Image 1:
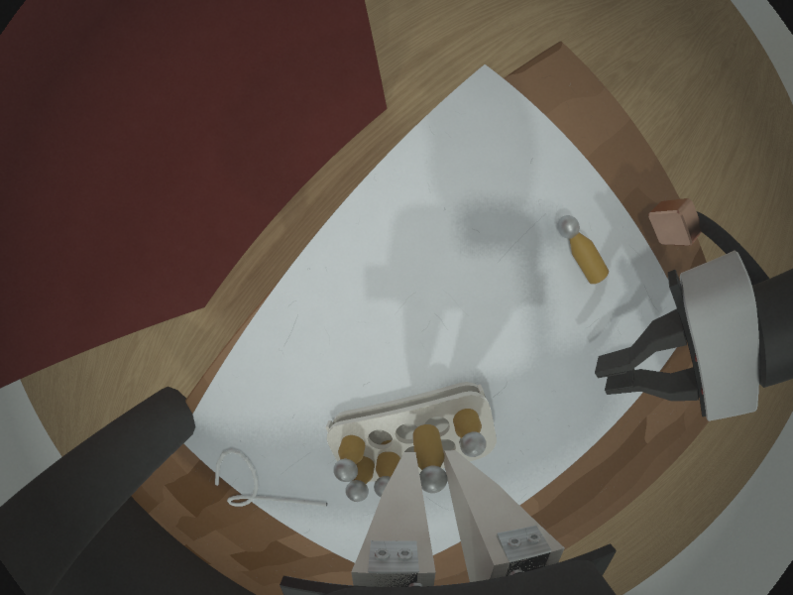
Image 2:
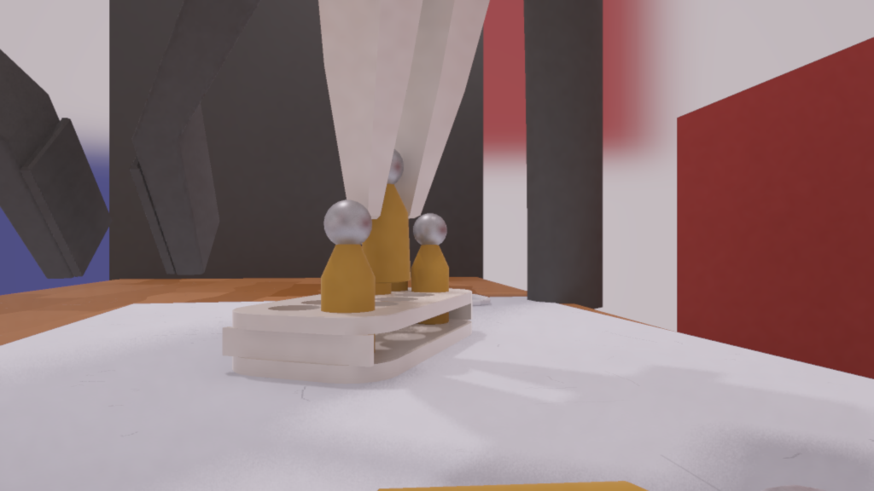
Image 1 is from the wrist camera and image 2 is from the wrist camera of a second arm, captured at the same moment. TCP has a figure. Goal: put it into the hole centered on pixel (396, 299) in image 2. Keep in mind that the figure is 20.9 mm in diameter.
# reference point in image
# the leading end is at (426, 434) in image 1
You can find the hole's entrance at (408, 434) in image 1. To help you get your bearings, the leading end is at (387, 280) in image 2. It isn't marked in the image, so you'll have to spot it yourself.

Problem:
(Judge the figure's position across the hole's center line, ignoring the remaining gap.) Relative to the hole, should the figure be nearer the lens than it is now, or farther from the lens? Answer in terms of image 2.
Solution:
Farther
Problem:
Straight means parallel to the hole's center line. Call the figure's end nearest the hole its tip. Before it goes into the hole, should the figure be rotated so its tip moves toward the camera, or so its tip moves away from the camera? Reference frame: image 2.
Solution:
It should be rotated so its tip moves toward the camera.
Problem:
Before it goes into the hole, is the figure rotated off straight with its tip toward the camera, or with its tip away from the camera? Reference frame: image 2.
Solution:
It's rotated with its tip away from the camera.
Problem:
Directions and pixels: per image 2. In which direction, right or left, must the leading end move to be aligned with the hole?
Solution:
right
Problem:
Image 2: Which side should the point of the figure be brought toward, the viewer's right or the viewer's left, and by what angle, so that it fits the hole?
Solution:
The viewer's left, 2°
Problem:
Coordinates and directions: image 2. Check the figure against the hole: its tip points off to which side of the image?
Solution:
Right
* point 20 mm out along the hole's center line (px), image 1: (407, 449)
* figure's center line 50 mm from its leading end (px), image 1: (432, 478)
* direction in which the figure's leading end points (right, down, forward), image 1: [0.00, -0.18, 0.98]
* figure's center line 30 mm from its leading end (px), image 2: (384, 213)
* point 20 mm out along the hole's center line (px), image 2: (396, 256)
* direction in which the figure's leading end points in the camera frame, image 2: [0.04, 1.00, 0.04]
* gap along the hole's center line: 0.95 cm
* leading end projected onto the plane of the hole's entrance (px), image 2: (387, 302)
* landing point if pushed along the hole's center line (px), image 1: (425, 427)
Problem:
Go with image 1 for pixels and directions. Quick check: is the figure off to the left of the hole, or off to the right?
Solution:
It's off to the right.
